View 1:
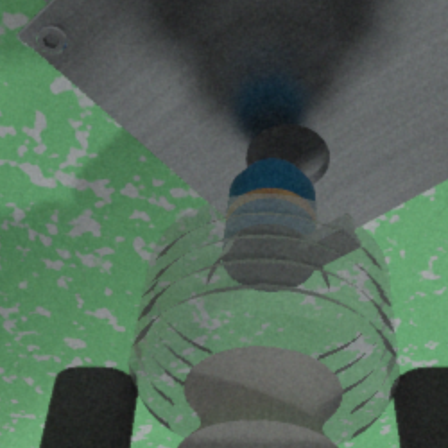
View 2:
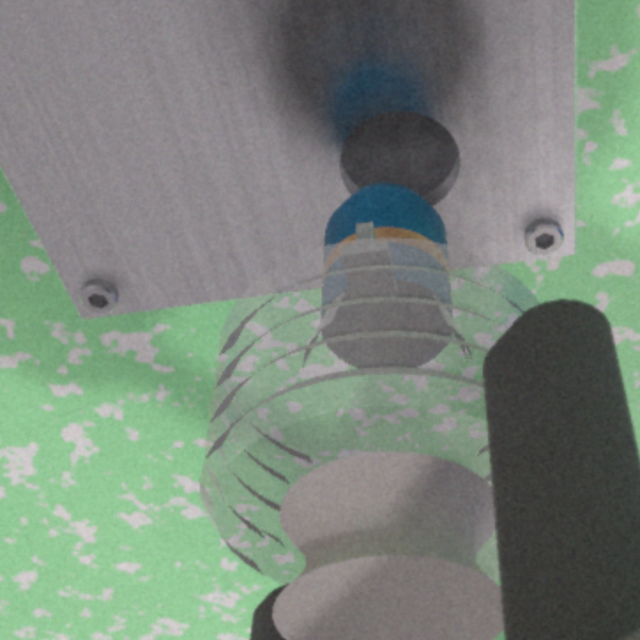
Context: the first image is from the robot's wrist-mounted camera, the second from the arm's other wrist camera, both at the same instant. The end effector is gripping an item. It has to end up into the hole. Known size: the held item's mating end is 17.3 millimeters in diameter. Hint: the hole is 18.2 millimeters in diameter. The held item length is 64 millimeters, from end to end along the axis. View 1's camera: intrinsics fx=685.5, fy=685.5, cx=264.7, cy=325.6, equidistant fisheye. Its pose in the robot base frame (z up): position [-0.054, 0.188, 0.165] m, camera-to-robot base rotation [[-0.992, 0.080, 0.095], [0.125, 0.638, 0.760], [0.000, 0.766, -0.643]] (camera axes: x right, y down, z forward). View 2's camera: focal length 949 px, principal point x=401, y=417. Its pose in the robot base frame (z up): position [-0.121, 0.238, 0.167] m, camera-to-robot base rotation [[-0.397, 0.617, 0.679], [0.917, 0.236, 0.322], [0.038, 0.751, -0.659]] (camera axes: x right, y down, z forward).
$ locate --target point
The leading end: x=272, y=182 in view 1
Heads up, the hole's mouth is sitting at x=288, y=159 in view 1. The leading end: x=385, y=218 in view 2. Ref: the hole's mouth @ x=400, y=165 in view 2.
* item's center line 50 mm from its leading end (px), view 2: x=390, y=504
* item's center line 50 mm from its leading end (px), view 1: x=263, y=385
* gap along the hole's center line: 9.6 mm
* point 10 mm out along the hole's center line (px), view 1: x=289, y=187
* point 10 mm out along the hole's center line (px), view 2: x=402, y=205
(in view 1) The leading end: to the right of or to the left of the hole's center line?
left
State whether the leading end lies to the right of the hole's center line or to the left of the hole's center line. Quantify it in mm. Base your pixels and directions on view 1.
left, 3.3 mm
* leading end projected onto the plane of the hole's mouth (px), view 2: x=383, y=179
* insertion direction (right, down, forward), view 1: [0.00, -0.77, 0.64]
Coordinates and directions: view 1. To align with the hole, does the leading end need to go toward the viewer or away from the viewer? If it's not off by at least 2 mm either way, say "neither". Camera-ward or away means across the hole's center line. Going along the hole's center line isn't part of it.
neither
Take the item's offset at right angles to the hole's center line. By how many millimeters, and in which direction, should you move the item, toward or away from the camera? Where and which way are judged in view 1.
1.1 mm away from the camera
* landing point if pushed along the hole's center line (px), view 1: x=272, y=155
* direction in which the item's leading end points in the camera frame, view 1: [0.04, -0.77, 0.64]
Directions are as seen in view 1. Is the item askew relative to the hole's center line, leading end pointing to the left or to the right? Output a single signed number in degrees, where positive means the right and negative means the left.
2
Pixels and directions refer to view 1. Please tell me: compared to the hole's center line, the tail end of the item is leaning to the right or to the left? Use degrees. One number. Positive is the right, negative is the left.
-2
